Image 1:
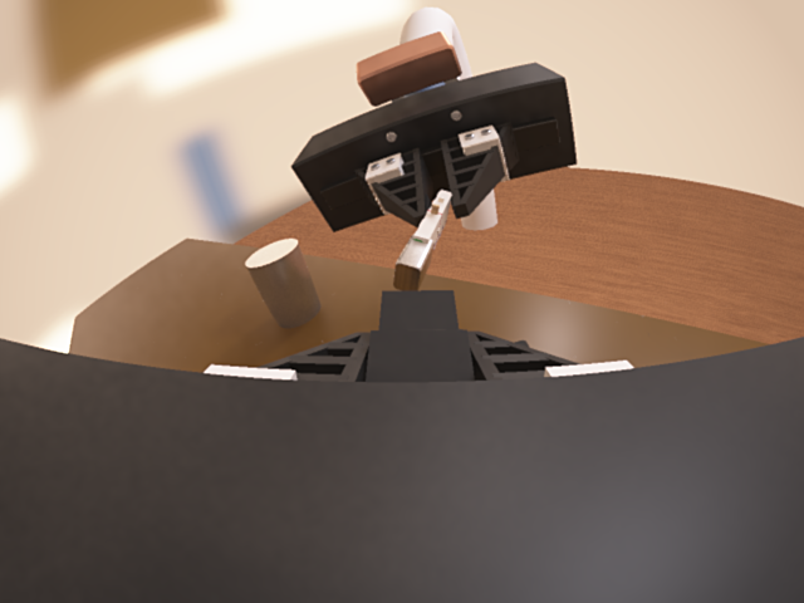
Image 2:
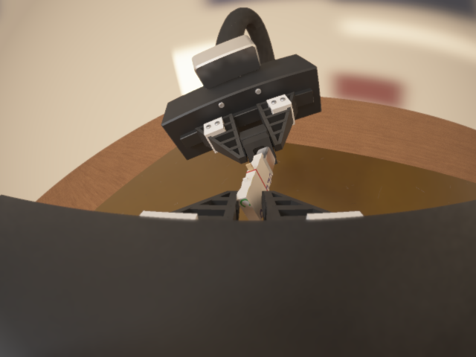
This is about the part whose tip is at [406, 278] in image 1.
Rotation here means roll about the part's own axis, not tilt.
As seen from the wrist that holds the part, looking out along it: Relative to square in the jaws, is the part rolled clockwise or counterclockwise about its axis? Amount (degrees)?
counterclockwise, 28°

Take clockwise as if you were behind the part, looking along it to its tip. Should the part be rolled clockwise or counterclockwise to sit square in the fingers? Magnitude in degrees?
clockwise, 28°

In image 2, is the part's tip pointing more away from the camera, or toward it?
away

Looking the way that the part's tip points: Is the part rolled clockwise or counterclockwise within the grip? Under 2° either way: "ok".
counterclockwise

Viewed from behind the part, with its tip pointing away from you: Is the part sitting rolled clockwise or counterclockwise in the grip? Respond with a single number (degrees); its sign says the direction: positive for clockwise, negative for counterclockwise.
-28
